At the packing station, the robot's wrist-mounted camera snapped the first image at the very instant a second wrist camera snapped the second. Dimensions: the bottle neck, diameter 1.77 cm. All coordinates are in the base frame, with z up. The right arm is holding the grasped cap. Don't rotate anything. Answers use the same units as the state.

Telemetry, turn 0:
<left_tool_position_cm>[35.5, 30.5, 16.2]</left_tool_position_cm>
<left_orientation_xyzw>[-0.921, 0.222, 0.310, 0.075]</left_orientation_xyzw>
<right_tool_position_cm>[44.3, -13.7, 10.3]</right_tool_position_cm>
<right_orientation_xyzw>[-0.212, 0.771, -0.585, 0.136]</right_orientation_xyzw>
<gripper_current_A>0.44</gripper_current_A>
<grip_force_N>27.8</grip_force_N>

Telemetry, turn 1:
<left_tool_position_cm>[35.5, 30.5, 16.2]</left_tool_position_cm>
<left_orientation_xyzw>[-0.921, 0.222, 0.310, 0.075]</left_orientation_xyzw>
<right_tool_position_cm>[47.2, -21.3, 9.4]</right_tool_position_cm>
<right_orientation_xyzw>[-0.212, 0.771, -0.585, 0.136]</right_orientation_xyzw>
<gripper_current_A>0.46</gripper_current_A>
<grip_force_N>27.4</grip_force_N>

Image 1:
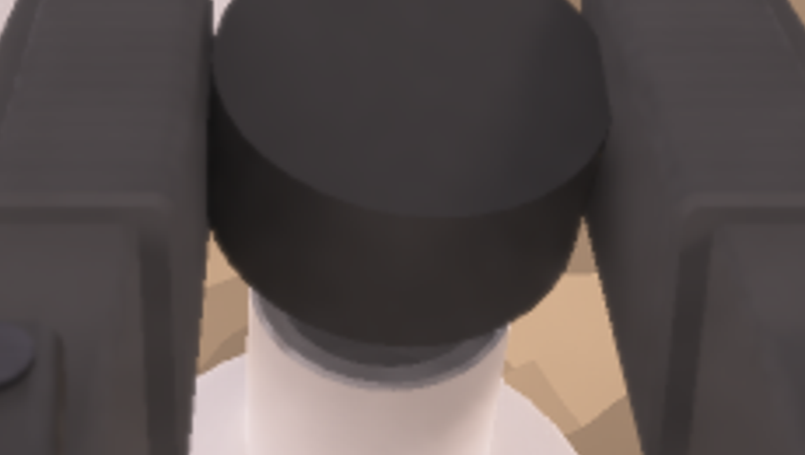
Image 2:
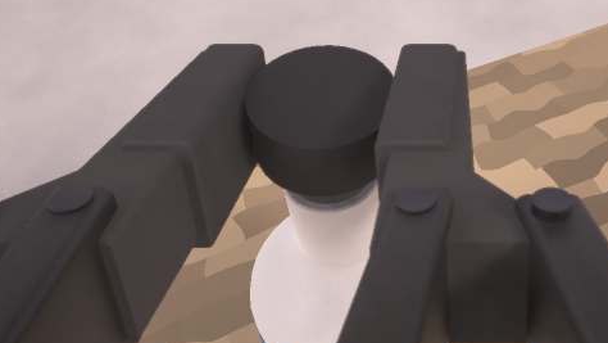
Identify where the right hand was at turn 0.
[44.3, -13.7, 10.3]
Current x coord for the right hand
47.2 cm
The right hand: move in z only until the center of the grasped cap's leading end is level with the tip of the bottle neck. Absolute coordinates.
[47.2, -21.3, 8.7]
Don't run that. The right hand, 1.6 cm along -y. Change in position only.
[0.0, -1.6, 0.0]
